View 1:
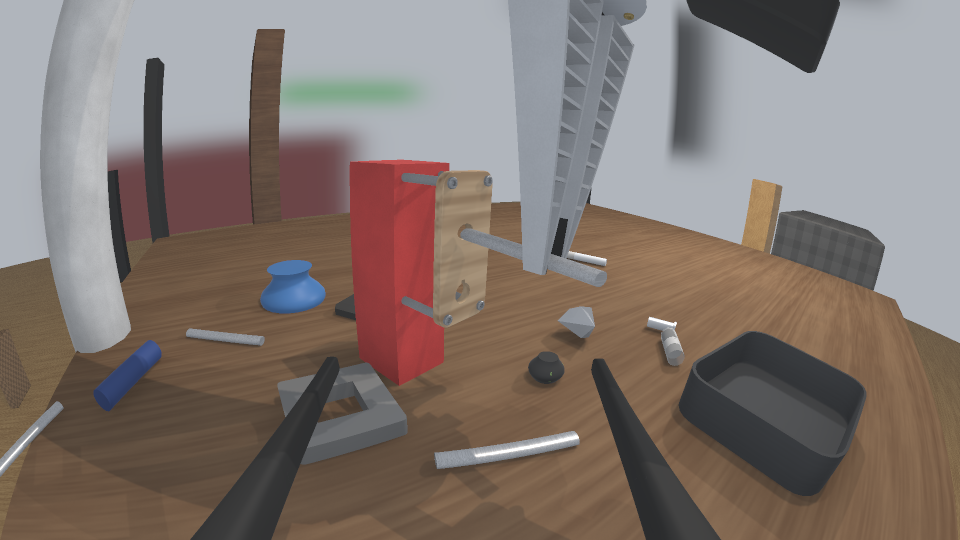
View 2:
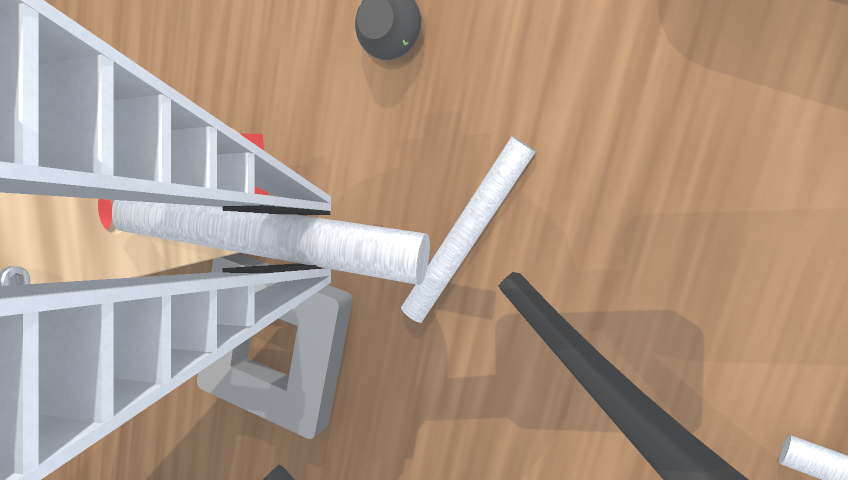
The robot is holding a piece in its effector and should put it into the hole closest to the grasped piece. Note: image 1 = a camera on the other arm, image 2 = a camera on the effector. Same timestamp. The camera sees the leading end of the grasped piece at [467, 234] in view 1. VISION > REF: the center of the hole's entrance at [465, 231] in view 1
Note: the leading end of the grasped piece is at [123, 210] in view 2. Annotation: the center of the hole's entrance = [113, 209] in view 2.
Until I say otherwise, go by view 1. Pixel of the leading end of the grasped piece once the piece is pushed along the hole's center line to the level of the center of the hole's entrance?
[464, 233]

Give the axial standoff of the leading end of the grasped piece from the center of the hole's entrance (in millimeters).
2

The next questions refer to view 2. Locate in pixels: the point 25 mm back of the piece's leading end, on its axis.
[204, 223]

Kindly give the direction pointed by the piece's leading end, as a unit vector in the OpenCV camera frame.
[-0.92, -0.14, 0.36]

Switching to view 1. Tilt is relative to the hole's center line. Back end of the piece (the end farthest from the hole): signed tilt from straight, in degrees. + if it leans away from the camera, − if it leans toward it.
-7.7°

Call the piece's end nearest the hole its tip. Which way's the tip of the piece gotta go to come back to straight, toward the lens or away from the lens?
Toward

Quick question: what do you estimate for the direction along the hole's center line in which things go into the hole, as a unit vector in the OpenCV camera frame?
[-0.77, -0.25, 0.59]

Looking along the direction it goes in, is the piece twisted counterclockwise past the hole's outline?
No.

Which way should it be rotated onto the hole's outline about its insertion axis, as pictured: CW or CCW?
CCW

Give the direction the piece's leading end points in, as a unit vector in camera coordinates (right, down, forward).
[-0.67, -0.28, 0.68]

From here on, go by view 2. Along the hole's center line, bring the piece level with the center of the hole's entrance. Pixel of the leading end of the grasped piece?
[117, 210]

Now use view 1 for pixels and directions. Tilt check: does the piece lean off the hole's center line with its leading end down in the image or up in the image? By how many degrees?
2.8 deg up

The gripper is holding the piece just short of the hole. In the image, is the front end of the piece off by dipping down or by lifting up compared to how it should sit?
up

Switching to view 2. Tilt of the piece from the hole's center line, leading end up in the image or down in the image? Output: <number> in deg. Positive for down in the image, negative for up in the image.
-8.1

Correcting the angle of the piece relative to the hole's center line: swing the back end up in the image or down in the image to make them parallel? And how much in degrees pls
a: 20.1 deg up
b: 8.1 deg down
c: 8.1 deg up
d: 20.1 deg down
c
